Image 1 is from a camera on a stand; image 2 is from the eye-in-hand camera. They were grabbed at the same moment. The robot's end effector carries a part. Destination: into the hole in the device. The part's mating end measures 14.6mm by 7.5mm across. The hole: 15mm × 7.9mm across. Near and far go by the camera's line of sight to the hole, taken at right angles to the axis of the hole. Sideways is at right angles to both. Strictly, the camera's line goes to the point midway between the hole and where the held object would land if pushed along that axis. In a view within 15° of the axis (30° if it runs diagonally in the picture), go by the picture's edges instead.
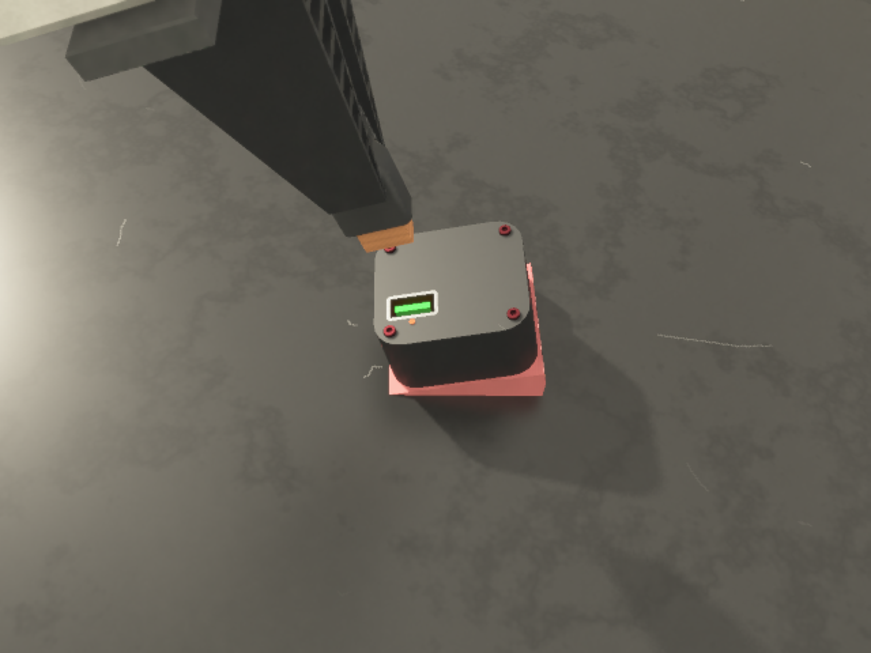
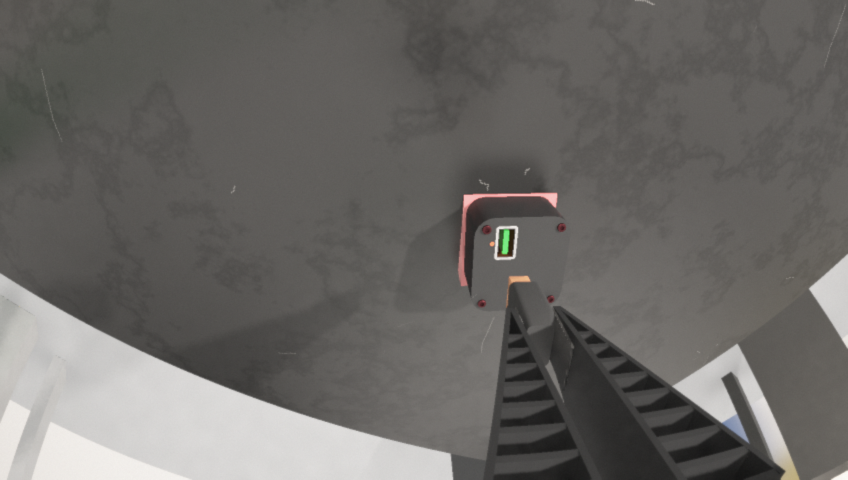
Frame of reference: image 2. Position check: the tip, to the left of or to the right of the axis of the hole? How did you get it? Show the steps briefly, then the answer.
Tip at (516, 292), hole at (506, 243)
Gap along the axis ≈ 38.5 mm
Pushed straight in, it lands at (496, 246)
Its miss has a component of 10.3 px left
Scale that way ≈ 2.15 px/mm
Offset = 10.3 / 2.15 = 4.8 mm
Final answer: left

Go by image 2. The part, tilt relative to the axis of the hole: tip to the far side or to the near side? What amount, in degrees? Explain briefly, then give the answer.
If it were straight, the part would be seen about 37° from end-on
It's seen about 30° from end-on
Its tail end leans 37 - 30 = 7° to the near side, so its tip points to the far side
Final answer: 7° to the far side

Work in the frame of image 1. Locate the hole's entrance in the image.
(412, 305)

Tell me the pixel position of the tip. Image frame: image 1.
(390, 238)

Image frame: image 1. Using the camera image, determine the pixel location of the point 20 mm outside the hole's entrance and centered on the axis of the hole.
(398, 267)

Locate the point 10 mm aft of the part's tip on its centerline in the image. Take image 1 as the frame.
(378, 216)

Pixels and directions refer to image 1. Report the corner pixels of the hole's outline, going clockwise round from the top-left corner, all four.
(390, 299), (433, 293), (434, 311), (389, 318)

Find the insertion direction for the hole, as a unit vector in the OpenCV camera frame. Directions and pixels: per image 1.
[0.19, 0.58, 0.80]

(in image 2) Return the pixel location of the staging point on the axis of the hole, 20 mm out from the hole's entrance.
(516, 264)

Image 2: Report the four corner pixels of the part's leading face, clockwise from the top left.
(508, 276), (527, 275), (524, 309), (505, 309)

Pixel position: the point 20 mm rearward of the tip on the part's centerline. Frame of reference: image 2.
(527, 319)

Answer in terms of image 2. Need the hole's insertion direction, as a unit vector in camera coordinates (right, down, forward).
[-0.06, -0.45, 0.89]

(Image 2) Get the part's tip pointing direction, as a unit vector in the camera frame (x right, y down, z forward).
[0.00, -0.35, 0.94]

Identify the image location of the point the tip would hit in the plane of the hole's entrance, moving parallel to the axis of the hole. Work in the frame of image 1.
(417, 315)
